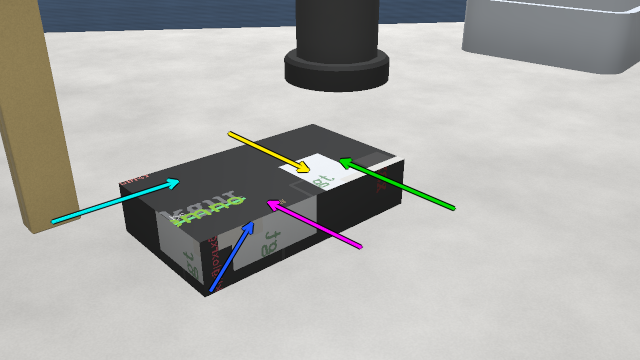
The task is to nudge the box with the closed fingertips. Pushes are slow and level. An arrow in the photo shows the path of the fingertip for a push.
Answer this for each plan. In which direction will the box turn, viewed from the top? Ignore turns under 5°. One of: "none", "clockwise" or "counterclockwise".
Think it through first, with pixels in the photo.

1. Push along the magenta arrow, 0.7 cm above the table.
Center of mass: (269, 193)
Path: (360, 247) to (269, 202)
The line of the push goes through the center of mass.
That leaves almost no lever to turn it.
Answer: none
